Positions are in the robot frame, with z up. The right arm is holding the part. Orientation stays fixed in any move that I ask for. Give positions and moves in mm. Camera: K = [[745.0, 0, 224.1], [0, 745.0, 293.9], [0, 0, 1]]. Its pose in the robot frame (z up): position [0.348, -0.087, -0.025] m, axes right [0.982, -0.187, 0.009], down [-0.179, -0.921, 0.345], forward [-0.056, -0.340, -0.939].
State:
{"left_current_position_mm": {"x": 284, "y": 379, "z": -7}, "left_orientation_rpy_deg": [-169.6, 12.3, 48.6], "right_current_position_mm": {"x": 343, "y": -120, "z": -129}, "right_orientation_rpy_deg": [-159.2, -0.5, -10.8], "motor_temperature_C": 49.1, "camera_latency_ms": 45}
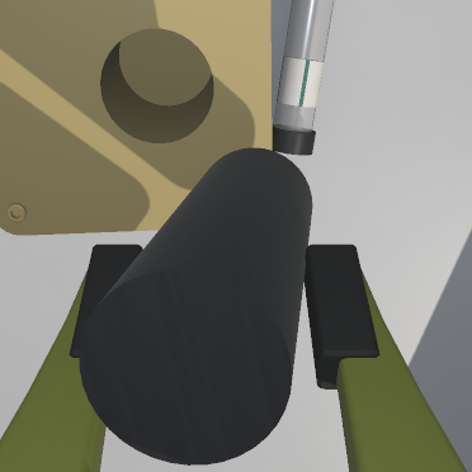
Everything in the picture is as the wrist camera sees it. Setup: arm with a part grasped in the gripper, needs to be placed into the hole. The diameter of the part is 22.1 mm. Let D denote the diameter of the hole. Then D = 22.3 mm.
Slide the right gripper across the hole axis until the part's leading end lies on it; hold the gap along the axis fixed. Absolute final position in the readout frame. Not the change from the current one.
{"x": 328, "y": -98, "z": -127}
